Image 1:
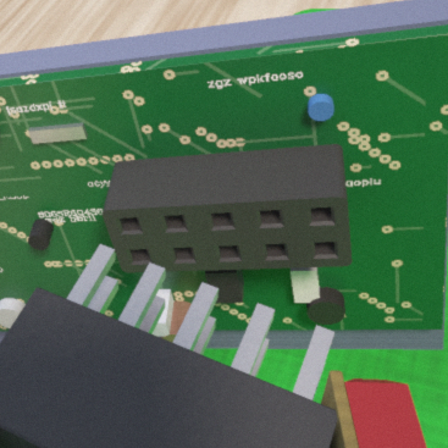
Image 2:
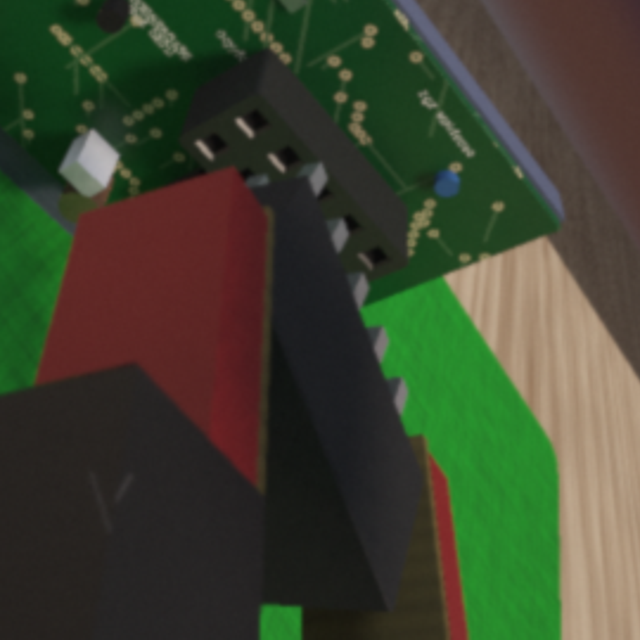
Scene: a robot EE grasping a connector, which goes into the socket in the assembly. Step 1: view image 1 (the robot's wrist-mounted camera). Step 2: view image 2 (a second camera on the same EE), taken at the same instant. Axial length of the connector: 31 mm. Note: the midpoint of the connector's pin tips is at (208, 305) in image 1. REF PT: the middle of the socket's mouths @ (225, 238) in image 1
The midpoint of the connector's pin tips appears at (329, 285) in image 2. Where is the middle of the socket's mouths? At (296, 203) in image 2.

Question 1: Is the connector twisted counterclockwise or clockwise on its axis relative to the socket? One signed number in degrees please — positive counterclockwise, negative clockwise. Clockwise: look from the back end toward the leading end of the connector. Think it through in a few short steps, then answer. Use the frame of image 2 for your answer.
Across its leading end, its midline runs from (294, 290) to (365, 280)
Matched to the socket, that would run from (298, 297) to (361, 272)
So it's rolled about 13° clockwise
=> -13

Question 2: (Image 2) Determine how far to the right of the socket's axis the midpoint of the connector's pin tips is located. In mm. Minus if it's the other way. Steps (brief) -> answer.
Leading end at (329, 285), socket at (296, 203)
Gap along the axis ≈ 20.6 mm
Pushed straight in, it lands at (337, 183)
Its miss has a component of 38.9 px right
Scale that way ≈ 6.5 px/mm
Offset = 38.9 / 6.5 = 6.0 mm
=> 6.0

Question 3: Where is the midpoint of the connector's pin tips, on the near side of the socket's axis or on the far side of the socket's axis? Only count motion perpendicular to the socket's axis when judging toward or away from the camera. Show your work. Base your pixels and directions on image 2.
Image 2: leading end at (329, 285), socket at (296, 203)
Image 1: leading end at (208, 305), socket at (225, 238)
Let g be the gap along the axis, d the offset away from image 2's camera, and s the offset to the right in image 2
s ≈ 6.0 mm
In image 2 it looks 10.0 mm out along the axis: 0.68 g + 0.74 d - 0.02 s = 10.0
In image 1 it looks -1.6 mm across the axis (right is positive): 0.87 d + 0.49 s = -1.6
Solving: g = 20.6 mm, d = -5.2 mm
=> near side

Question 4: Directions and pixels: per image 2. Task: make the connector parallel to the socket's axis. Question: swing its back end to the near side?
no

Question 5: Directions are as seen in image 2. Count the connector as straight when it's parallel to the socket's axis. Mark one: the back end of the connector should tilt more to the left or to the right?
right

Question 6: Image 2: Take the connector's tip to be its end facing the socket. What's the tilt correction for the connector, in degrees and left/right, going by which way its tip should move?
13° left
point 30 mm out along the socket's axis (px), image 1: (213, 394)
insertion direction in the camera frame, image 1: [0.19, -0.65, 0.73]
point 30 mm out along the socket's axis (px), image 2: (274, 361)
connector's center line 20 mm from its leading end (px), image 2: (282, 381)
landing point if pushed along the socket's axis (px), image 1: (217, 205)
